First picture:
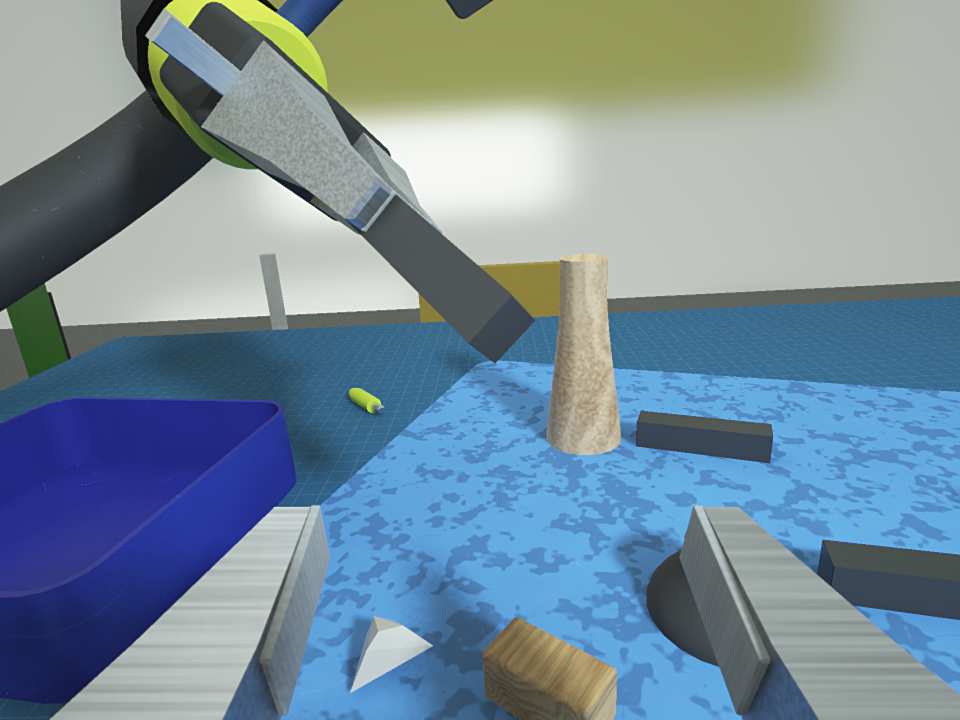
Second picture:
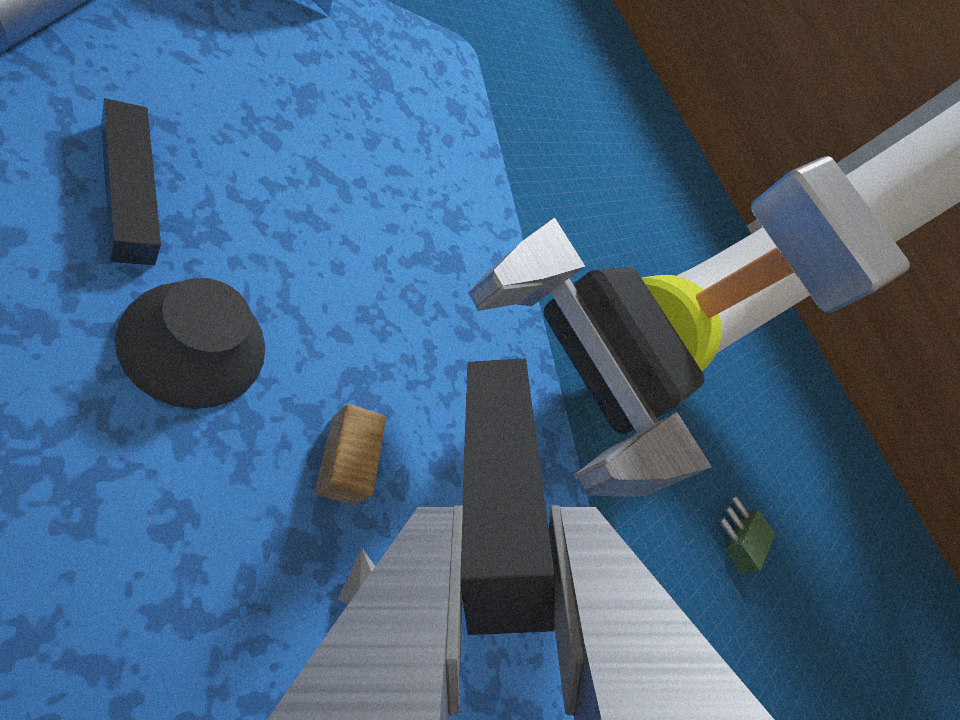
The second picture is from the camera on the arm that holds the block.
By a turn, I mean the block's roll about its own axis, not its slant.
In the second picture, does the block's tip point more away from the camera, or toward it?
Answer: Away
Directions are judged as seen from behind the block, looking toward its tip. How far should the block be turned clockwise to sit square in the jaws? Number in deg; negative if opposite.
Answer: 4
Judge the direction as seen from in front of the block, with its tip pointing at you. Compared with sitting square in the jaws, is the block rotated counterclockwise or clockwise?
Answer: Clockwise
